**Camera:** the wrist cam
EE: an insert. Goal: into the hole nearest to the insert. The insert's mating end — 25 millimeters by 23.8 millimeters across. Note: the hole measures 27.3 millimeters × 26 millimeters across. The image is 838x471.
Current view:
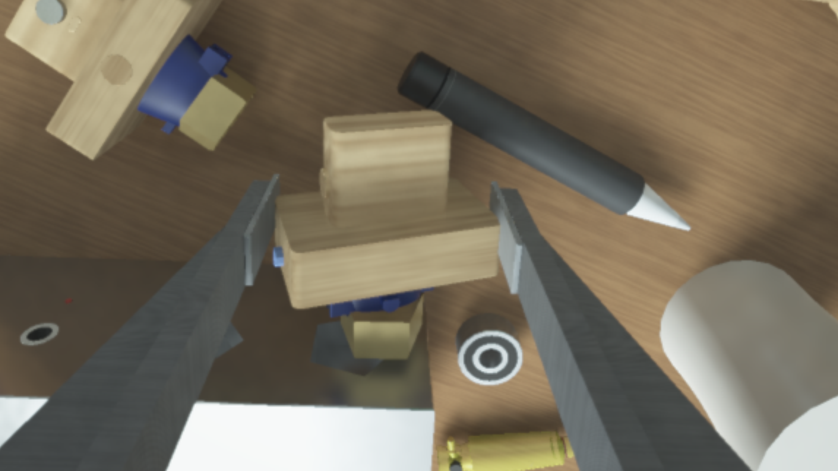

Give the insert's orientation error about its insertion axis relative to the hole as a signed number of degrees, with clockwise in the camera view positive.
-19°
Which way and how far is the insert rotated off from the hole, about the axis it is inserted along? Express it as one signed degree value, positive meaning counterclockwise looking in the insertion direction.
+19°
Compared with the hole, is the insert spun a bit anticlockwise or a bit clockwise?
anticlockwise
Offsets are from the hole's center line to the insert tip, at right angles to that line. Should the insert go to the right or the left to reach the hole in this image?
The left
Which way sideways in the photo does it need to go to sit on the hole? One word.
left
